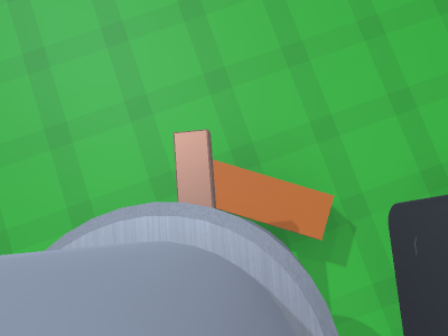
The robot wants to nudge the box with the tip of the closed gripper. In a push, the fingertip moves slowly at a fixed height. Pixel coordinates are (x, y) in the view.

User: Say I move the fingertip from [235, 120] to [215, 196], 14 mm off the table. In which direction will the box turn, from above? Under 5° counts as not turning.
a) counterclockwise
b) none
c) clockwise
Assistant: a
